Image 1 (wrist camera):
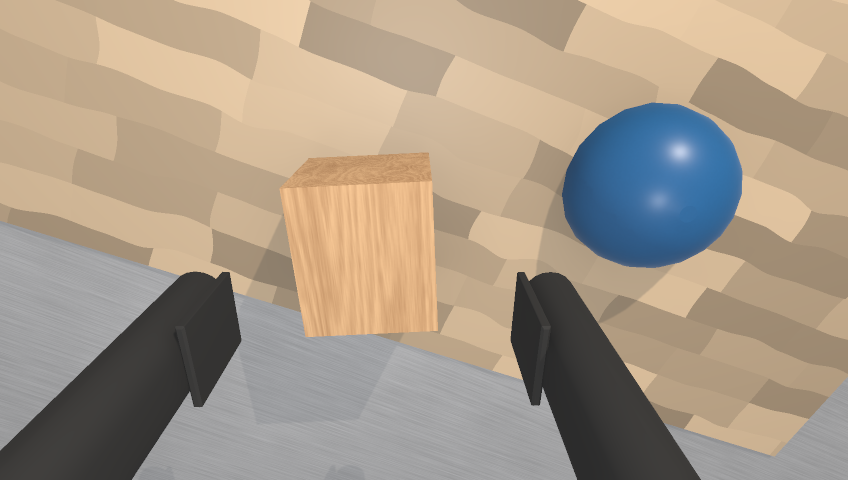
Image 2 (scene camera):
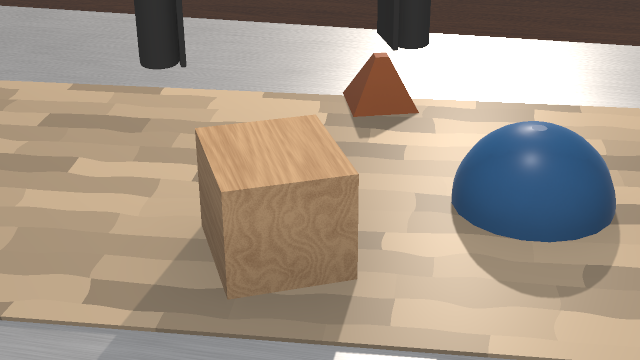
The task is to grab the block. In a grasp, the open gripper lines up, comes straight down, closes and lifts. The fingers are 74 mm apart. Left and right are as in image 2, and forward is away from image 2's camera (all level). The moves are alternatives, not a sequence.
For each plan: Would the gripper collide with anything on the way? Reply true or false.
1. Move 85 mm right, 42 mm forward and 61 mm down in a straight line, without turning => true
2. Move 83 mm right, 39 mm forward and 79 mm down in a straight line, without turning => true
